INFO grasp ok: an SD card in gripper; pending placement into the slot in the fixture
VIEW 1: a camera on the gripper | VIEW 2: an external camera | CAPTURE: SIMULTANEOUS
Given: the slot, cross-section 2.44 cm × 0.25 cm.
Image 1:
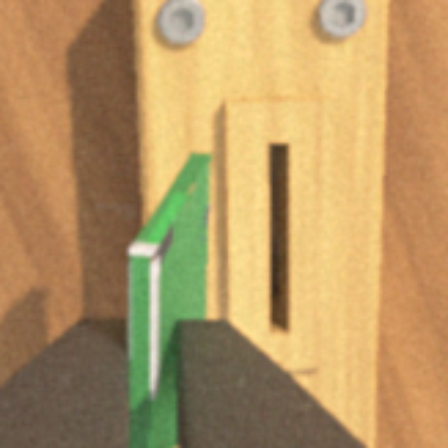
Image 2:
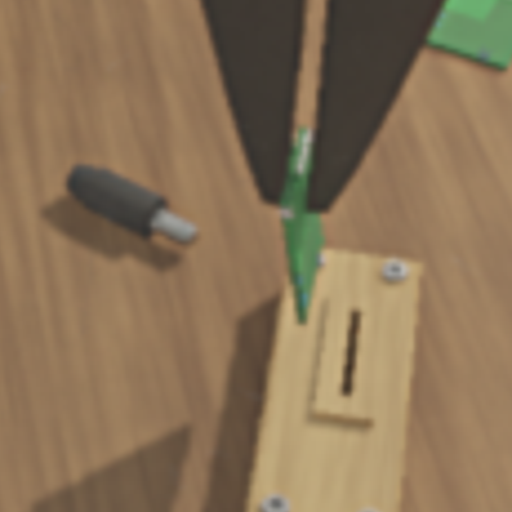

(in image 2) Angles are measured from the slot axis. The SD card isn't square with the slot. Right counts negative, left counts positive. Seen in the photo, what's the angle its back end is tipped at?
11°

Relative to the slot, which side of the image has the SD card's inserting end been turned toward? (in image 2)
Right

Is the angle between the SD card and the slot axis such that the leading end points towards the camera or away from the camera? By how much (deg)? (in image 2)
0°

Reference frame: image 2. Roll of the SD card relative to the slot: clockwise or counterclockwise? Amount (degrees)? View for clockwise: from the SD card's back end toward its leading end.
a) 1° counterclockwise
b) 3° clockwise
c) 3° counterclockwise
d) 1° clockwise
b

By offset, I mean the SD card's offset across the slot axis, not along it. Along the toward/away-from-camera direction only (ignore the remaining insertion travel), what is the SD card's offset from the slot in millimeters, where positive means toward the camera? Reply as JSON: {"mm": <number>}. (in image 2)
{"mm": -3.4}

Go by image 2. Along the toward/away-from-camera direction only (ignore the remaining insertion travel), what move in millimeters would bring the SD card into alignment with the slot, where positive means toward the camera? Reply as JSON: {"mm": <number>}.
{"mm": 3.4}

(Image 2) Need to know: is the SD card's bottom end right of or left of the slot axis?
left

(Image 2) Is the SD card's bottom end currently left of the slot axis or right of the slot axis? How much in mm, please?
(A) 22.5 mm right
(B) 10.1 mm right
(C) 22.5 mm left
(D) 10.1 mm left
D
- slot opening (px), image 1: (279, 241)
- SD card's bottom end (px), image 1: (198, 259)
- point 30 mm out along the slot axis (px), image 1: (308, 339)
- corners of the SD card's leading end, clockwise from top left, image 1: (191, 151), (211, 152), (205, 361), (187, 359)
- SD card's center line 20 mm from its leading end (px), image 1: (166, 331)
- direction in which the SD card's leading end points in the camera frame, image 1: [0.19, -0.36, 0.91]
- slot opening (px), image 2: (351, 352)
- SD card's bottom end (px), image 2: (311, 282)
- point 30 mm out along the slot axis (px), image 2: (365, 251)
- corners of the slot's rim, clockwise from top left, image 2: (350, 309), (362, 310), (352, 397), (339, 395)
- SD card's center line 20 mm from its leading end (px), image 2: (300, 211)
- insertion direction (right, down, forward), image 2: [-0.03, 0.77, 0.64]
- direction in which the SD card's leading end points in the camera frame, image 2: [0.15, 0.78, 0.60]
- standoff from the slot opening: 15.3 mm
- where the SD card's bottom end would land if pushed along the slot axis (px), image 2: (305, 333)
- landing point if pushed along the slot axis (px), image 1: (194, 217)

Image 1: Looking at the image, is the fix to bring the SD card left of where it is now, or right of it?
The fix is to bring it right.

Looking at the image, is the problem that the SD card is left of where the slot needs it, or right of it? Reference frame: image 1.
It's left of it.

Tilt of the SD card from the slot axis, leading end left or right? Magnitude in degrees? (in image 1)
right, 10°
